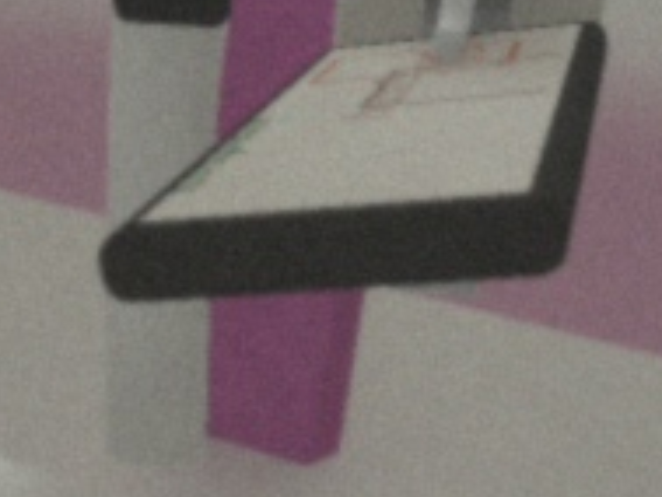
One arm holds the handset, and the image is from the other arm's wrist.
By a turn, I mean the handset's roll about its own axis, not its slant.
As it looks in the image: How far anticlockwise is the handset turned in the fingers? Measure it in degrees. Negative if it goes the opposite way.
11
